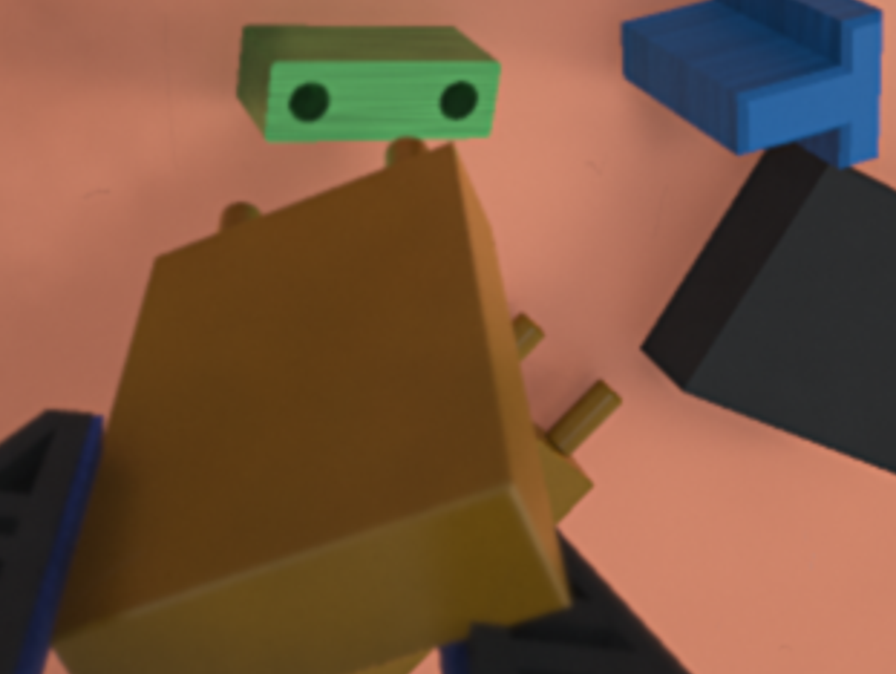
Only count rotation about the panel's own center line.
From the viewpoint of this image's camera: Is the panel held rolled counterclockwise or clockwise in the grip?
counterclockwise

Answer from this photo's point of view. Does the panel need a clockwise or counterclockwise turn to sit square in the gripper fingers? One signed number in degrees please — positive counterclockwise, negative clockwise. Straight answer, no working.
-30

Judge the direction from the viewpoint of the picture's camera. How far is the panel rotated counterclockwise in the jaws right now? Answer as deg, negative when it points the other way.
30
